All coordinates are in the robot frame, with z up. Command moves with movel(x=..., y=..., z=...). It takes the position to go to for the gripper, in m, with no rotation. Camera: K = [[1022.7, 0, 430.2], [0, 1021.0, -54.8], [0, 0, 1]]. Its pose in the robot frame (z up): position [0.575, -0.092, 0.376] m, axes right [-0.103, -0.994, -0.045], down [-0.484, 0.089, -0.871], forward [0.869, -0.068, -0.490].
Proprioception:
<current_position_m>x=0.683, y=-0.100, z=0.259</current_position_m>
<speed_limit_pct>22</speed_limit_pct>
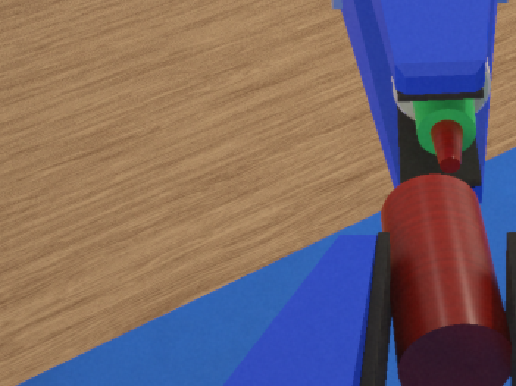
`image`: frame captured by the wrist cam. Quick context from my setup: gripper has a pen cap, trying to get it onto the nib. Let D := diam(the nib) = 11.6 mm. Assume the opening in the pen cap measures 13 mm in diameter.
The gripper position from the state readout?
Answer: x=0.683, y=-0.100, z=0.259

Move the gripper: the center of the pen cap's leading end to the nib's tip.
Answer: movel(x=0.691, y=-0.104, z=0.261)

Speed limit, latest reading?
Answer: 22%
